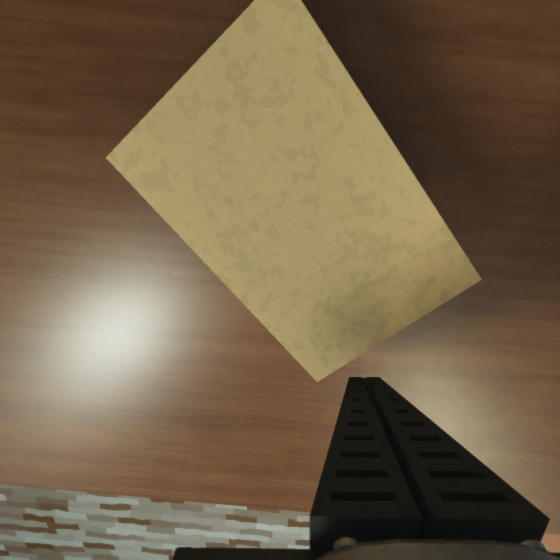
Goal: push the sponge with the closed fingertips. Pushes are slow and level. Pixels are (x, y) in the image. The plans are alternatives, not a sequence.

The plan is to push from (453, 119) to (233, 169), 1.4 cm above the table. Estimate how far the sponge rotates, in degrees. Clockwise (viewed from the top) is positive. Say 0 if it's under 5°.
-39

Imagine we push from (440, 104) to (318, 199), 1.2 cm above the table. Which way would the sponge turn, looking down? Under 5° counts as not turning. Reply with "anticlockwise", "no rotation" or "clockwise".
no rotation

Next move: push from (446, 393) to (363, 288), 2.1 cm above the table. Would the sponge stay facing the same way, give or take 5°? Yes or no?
Yes

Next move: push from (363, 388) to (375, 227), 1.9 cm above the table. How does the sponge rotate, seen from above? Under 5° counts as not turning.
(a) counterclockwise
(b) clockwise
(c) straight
a

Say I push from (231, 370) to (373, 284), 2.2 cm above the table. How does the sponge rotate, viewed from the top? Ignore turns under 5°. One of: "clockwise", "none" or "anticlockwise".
anticlockwise

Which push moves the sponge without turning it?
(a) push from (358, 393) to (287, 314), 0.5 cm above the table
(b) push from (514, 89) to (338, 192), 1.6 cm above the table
(b)

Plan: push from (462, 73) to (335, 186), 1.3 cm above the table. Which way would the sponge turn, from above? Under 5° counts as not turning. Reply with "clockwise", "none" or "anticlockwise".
none
